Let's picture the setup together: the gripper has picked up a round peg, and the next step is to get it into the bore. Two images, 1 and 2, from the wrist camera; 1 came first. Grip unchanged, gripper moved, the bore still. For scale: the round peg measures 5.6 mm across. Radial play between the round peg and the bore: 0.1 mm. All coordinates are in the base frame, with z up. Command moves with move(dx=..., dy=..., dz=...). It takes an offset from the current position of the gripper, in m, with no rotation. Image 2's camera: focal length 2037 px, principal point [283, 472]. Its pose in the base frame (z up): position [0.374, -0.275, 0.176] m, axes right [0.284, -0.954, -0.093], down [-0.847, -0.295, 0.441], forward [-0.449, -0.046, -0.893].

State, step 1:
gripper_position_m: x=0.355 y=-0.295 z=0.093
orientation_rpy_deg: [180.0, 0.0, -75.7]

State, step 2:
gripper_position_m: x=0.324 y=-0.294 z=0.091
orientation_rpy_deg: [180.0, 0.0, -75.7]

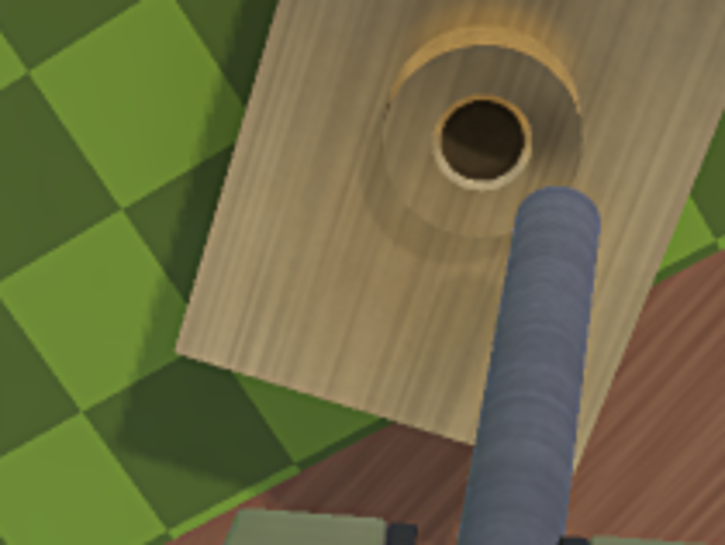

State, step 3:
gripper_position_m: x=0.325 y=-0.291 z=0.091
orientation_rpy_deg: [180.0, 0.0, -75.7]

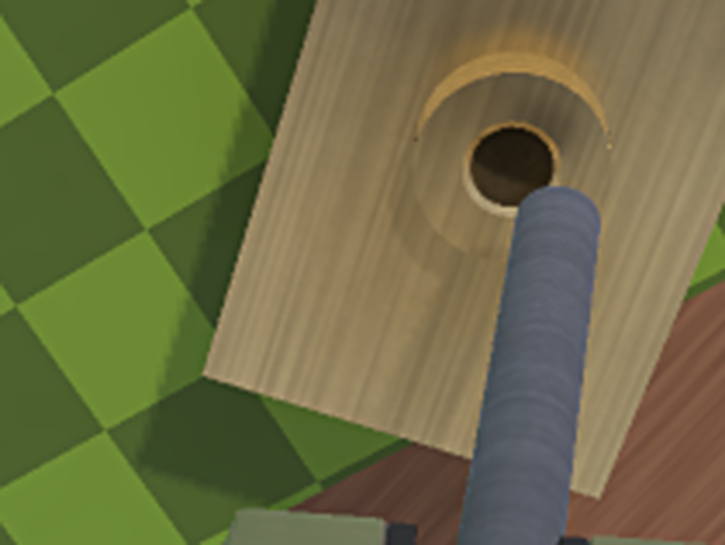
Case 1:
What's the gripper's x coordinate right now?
0.325
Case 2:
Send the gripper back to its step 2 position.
move(dx=-0.001, dy=-0.003, dz=0.000)
